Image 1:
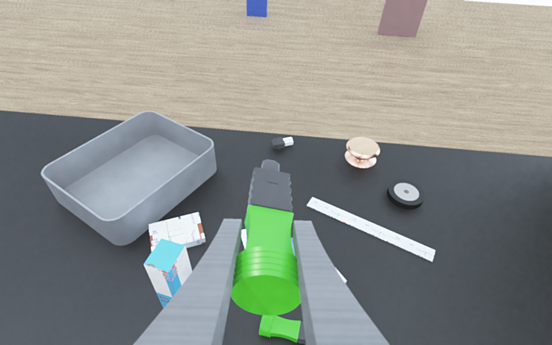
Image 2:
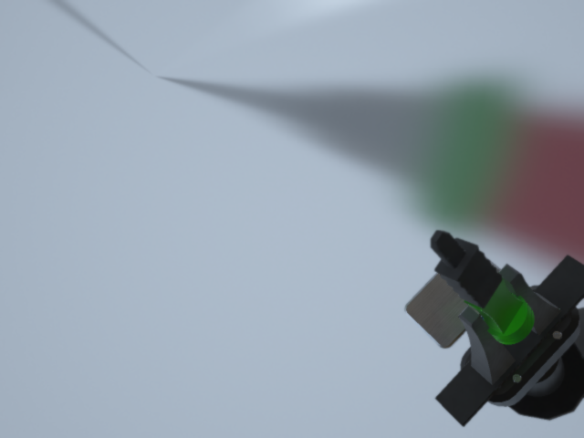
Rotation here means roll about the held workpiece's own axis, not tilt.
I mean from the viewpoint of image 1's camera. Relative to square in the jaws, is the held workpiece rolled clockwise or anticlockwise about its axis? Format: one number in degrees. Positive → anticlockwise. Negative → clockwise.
-11

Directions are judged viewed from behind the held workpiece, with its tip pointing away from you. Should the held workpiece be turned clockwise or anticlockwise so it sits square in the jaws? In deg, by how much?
anticlockwise, 11°

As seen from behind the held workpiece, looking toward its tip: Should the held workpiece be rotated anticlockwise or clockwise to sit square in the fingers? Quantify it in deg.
anticlockwise, 11°

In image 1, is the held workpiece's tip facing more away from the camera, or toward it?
away
